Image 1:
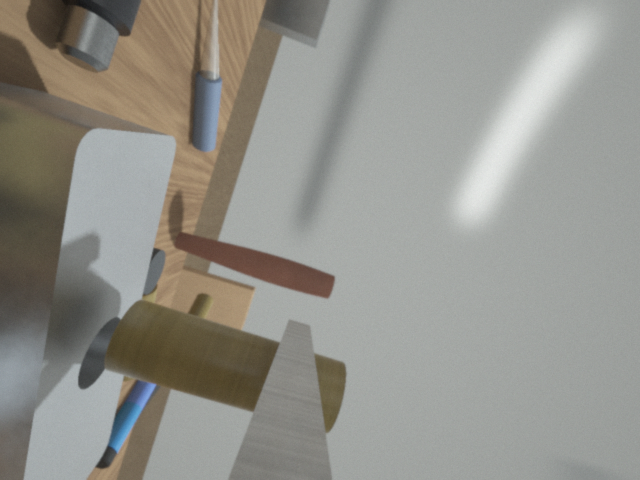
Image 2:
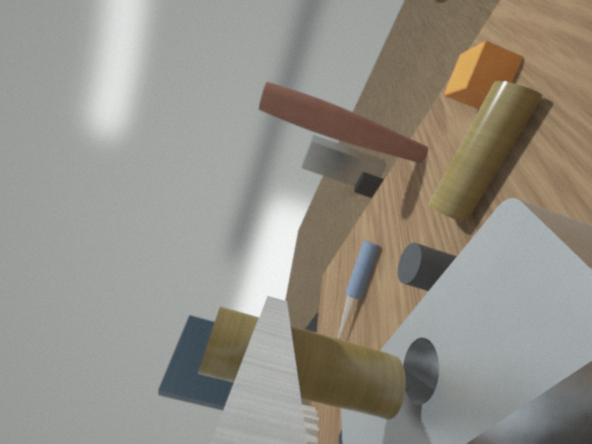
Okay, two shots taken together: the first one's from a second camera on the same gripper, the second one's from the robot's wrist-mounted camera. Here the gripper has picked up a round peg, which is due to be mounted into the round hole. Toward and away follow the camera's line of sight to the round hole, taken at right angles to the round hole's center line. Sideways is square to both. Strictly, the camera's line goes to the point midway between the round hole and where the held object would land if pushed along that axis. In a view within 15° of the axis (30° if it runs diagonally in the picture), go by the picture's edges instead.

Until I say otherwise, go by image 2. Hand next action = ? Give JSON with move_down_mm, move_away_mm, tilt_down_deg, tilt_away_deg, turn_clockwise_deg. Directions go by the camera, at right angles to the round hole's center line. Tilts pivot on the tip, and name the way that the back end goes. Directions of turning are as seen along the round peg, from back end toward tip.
{"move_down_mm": -7.3, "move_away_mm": -6.5, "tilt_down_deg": 0, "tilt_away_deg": 1, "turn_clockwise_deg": 0}
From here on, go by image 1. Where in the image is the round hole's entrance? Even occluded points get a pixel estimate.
[101, 352]
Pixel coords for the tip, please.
[126, 334]
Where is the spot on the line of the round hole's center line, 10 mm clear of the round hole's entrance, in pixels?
[136, 361]
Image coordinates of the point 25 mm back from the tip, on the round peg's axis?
[212, 359]
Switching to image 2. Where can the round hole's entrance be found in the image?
[419, 369]
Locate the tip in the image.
[388, 385]
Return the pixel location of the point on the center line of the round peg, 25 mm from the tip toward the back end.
[320, 367]
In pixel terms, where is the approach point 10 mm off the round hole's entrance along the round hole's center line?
[392, 362]
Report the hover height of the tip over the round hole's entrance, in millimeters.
6.5
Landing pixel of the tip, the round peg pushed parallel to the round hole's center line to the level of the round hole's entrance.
[406, 389]
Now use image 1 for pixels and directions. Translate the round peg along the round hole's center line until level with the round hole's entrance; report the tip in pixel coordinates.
[103, 327]
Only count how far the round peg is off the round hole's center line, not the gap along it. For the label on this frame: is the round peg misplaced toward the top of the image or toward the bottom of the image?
Top
